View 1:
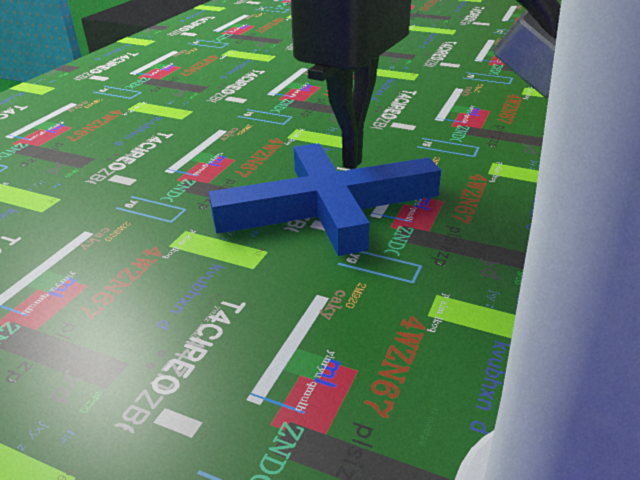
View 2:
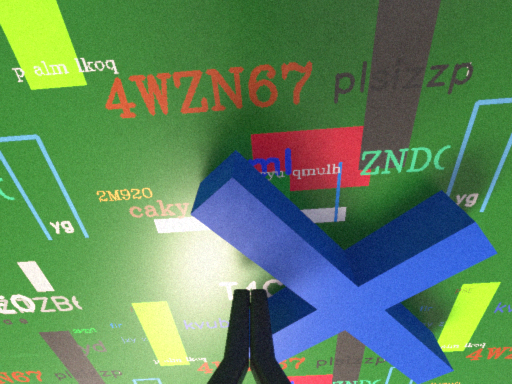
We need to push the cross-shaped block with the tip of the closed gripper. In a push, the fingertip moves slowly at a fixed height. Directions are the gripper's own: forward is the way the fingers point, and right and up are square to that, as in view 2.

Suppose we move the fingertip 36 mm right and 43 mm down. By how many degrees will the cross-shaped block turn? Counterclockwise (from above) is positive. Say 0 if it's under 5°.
34

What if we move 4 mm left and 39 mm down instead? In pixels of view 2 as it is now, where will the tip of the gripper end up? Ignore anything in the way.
(242, 347)
